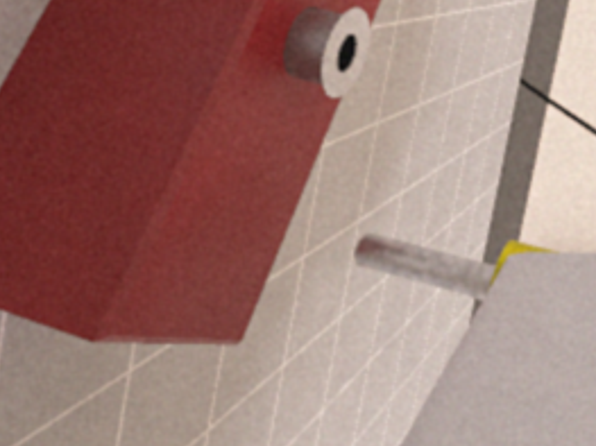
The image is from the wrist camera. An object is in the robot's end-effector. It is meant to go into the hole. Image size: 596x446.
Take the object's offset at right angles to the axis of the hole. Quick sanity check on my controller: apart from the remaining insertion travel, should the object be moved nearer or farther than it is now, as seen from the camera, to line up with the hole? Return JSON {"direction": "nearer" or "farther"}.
{"direction": "nearer"}

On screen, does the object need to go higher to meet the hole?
Yes

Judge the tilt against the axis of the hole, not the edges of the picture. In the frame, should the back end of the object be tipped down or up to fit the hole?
down

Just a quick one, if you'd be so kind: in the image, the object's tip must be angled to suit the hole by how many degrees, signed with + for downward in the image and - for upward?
-2°

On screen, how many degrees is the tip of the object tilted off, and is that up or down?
2°, down
